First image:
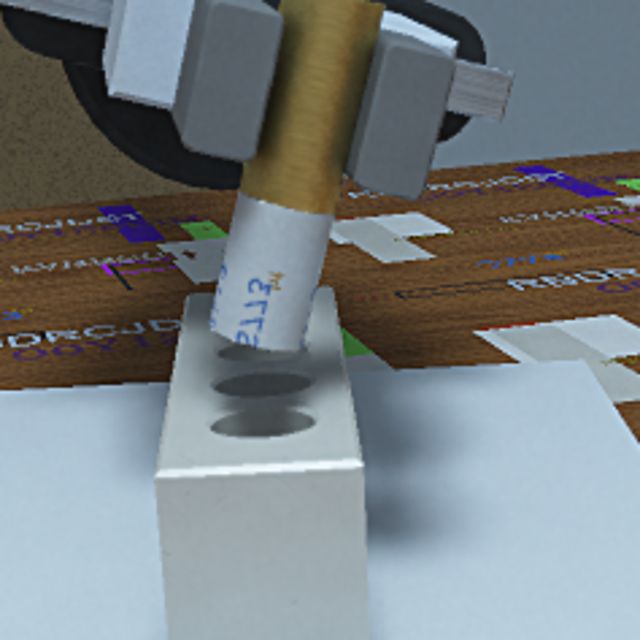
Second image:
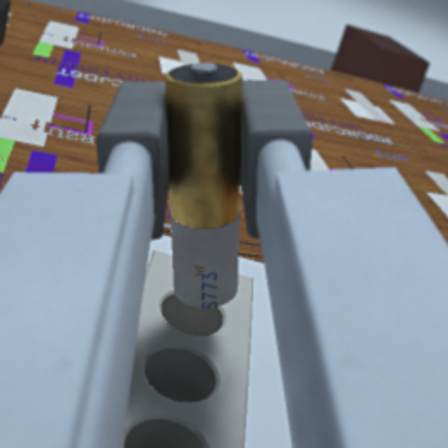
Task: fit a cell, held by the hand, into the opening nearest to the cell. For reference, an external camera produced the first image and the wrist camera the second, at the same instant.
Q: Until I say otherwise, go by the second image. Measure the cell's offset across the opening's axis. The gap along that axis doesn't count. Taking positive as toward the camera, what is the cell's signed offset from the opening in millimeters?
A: +5 mm

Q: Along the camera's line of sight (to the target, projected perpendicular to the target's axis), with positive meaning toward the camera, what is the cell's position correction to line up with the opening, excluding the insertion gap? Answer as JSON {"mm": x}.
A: {"mm": -5}

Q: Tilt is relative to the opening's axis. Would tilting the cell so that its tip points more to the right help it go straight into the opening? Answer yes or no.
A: no
